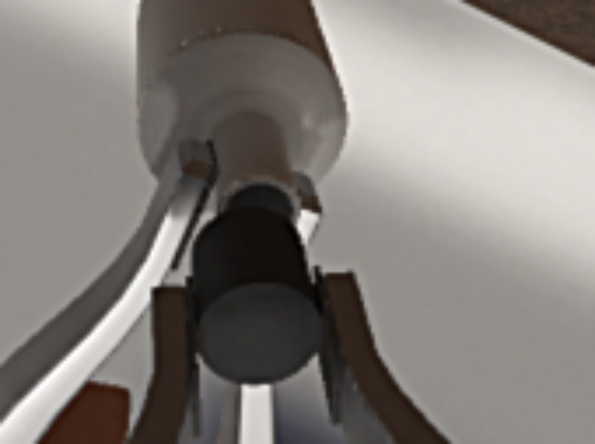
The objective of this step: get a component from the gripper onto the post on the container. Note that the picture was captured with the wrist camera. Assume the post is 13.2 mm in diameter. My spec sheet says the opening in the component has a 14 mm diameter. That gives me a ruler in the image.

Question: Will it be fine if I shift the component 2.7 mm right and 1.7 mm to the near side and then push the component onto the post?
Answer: Yes. It's already straight, so go ahead.
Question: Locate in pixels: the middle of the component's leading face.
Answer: (247, 254)
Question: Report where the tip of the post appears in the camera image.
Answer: (258, 213)
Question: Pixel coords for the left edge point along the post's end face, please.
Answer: (216, 220)
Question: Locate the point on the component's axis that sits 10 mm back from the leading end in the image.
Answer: (253, 295)
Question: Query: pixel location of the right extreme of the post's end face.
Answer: (301, 206)
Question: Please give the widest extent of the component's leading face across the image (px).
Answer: 114
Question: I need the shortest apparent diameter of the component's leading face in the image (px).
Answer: 94
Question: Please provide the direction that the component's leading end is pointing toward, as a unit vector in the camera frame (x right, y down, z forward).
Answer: [-0.11, -0.41, 0.91]
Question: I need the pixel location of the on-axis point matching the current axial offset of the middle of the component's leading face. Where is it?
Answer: (263, 241)
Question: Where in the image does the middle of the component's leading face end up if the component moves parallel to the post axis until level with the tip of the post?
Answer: (242, 225)
